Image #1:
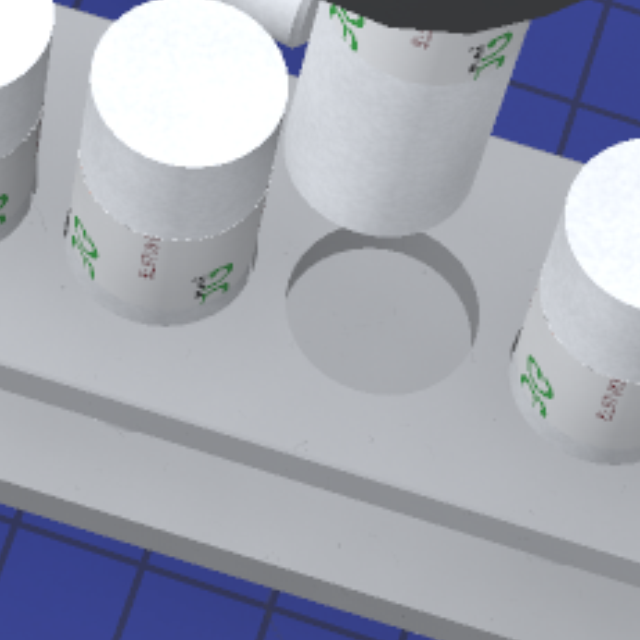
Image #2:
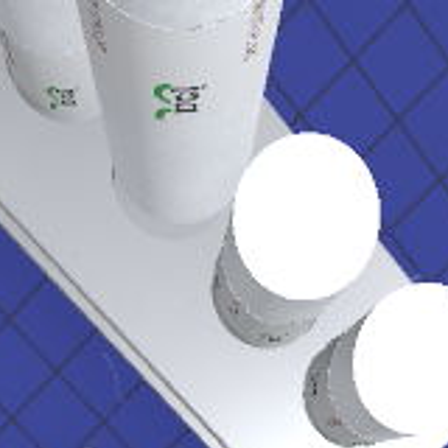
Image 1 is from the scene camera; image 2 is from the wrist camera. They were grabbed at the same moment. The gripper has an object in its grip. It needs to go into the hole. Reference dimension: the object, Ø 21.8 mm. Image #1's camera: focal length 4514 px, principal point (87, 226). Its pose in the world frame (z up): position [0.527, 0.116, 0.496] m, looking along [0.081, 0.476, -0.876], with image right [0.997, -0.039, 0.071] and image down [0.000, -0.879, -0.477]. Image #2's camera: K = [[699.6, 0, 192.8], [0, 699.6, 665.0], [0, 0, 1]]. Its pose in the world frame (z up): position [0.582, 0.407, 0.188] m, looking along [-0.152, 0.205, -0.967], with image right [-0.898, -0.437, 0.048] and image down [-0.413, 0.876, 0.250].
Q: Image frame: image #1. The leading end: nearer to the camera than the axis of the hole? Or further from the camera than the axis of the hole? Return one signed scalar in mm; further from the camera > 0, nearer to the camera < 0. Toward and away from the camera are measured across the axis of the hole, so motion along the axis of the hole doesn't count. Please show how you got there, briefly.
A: Image #1: leading end at (379, 156), hole at (382, 307)
Image #2: leading end at (180, 147), hole at (172, 173)
Let g be the gap along the axis, d the offset away from image #1's camera, and s the offset to the right in image #1
s ≈ -4.9 mm
In image #1 it looks 16.1 mm out along the axis: 0.48 g + 0.88 d + 0.01 s = 16.1
In image #2 it looks 3.4 mm out along the axis: 0.35 g - 0.72 d + 0.6 s = 3.4
Solving: g = 26.3 mm, d = 4.0 mm
Answer: 4.0
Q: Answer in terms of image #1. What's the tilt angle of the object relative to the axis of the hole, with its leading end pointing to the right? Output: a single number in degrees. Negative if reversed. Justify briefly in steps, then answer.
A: Leading end at (379, 156)
20 mm back along its center line: (408, 62)
If it were straight, that would be at (402, 64)
The difference has a component of 4.5 px to the right
At about 9.33 px/mm, that's 4.5 / 9.33 = 0.5 mm
Its back end leans asin(0.5 / 20) = 1° that way, so its leading end points to the left
Answer: -1
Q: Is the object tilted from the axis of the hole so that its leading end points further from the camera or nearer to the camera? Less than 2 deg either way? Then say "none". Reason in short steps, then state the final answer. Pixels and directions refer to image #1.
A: Leading end at (379, 156)
20 mm back along its center line: (408, 62)
If it were straight, that would be at (402, 64)
The difference has a component of 3.7 px further from the camera
At about 7.94 px/mm, that's 3.7 / 7.94 = 0.5 mm
Its back end leans asin(0.5 / 20) = 1° that way, so its leading end points nearer to the camera
Answer: none
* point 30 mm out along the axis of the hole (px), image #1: (417, 181)
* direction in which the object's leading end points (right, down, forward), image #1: [-0.10, 0.49, 0.87]
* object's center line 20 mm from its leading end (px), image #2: (179, 74)
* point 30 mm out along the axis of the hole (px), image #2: (176, 86)
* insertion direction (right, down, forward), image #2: [-0.05, -0.25, 0.97]
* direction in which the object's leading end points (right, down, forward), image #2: [-0.01, -0.25, 0.97]
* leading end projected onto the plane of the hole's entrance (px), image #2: (176, 211)
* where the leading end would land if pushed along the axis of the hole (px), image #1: (350, 267)
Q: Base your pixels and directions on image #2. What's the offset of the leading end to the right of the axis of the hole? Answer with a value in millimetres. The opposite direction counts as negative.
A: 1.2
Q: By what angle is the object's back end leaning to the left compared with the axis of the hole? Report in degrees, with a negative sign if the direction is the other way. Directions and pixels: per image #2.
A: 2
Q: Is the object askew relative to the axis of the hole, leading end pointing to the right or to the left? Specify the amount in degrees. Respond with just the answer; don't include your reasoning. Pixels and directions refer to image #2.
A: 2 deg right
